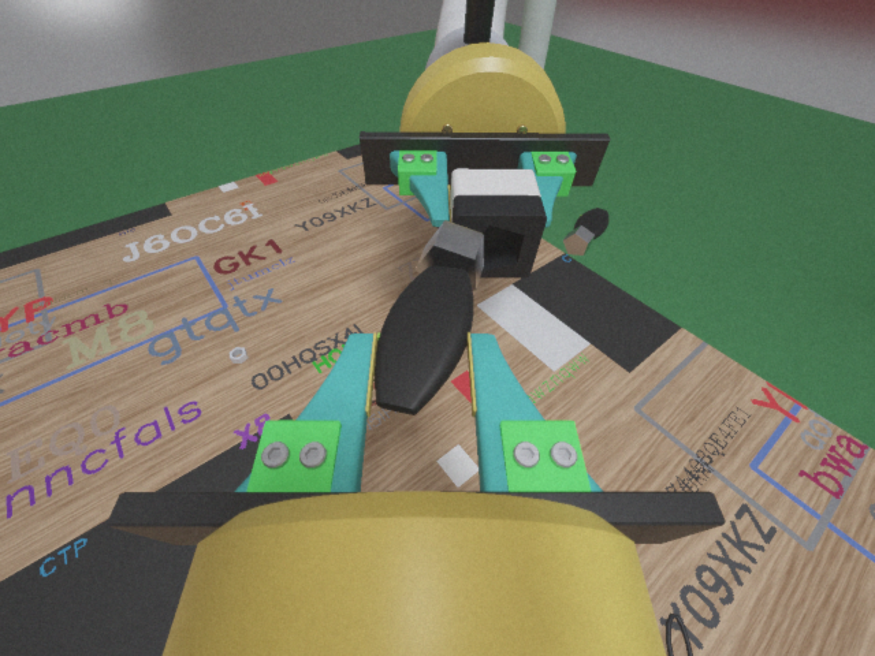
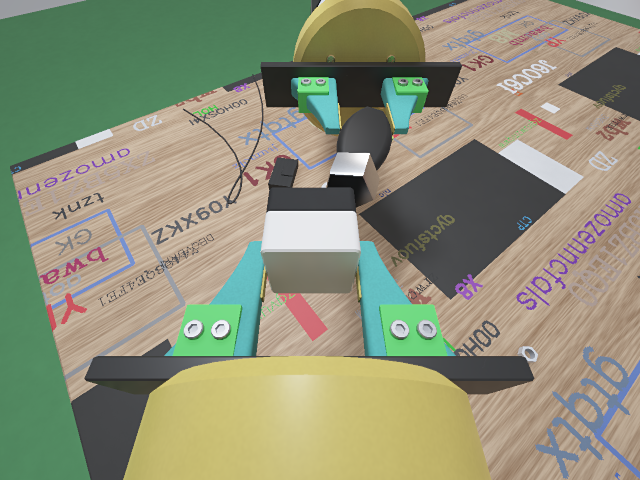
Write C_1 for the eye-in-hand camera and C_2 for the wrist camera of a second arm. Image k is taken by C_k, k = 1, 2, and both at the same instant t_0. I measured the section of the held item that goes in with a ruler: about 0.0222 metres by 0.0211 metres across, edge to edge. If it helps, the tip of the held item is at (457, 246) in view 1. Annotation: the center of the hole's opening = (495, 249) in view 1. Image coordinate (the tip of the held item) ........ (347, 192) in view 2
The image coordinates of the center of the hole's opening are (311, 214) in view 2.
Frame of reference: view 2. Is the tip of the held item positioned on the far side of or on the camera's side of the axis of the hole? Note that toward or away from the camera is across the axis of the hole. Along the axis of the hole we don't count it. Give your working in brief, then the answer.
View 2: tip at (347, 192), hole at (311, 214)
View 1: tip at (457, 246), hole at (495, 249)
Let g be the gap along the axis, d the offset away from view 2's camera, and s the offset to the right in view 2
s ≈ 15.5 mm
In view 2 it looks 9.4 mm out along the axis: 0.75 g - 0.66 d + 0.06 s = 9.4
In view 1 it looks -3.7 mm out along the axis: 0.67 g + 0.7 d - 0.24 s = -3.7
Solving: g = 6.1 mm, d = -5.9 mm
Answer: Camera's side
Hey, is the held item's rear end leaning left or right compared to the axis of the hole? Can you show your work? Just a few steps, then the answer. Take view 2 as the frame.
Tip at (347, 192)
50 mm back along its center line: (369, 126)
If it were straight, that would be at (341, 124)
The difference has a component of 27.7 px right
At about 1.94 px/mm, that's 27.7 / 1.94 = 14.3 mm
Its rear end leans asin(14.3 / 50) = 17° that way, so its tip points left
Answer: Right
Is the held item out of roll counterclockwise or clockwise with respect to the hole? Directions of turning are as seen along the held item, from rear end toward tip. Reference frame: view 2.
Counterclockwise
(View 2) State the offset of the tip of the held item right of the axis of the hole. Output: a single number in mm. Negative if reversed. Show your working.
Tip at (347, 192), hole at (311, 214)
Gap along the axis ≈ 6.1 mm
Pushed straight in, it lands at (348, 202)
Its miss has a component of 37.4 px right
Scale that way ≈ 2.42 px/mm
Offset = 37.4 / 2.42 = 15.5 mm
Answer: 15.5
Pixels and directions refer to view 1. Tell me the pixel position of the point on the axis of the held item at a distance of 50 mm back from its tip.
(414, 360)
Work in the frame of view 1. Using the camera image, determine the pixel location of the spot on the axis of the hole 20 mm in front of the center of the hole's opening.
(501, 288)
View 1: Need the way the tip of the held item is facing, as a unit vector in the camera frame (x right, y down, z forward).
[0.28, -0.77, 0.58]
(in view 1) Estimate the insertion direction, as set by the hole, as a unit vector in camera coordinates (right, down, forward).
[0.00, -0.80, 0.60]
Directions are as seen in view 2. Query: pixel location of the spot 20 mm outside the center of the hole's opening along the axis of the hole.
(312, 182)
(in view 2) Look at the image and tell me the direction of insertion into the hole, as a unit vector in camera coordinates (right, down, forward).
[0.00, 0.81, -0.59]
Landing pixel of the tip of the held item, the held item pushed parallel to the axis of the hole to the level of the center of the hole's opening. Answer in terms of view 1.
(457, 234)
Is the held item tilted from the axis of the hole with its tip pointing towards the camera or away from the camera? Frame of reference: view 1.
Away
